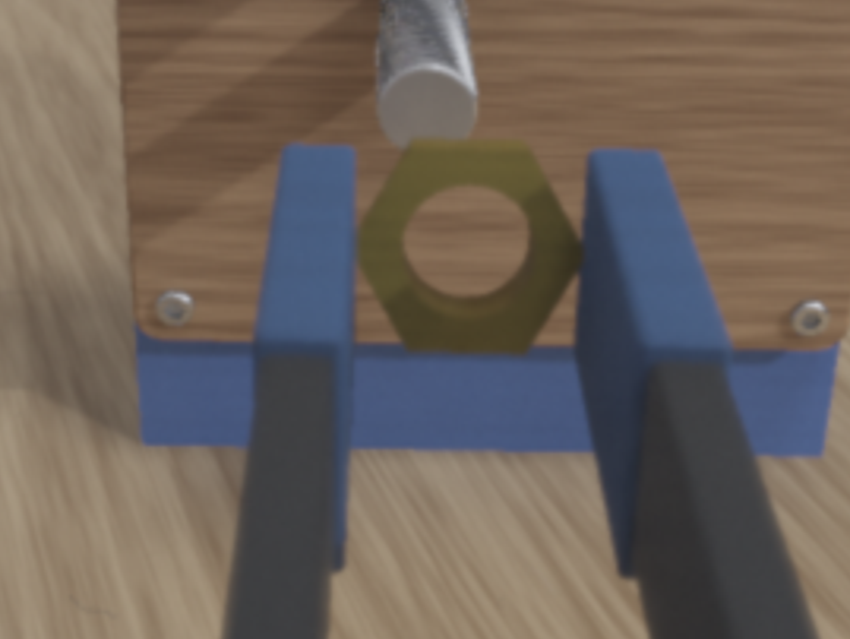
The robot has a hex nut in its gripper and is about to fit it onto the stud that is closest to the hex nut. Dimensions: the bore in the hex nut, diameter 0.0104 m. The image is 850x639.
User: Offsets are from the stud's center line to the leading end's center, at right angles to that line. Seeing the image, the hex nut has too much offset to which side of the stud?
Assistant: The right
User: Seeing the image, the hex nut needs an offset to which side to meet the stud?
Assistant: The left
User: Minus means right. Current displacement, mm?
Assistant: -2.6 mm
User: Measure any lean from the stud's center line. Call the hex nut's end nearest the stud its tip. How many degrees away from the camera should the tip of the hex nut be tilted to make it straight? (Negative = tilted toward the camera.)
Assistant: -19°
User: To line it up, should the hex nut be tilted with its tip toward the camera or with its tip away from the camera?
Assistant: Tilt it 19° with its tip toward the camera.
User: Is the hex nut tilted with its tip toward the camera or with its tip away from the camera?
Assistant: It's tilted 19° with its tip away from the camera.
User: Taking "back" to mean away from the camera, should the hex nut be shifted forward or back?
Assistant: forward
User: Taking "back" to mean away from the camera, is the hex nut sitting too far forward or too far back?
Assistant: too far back
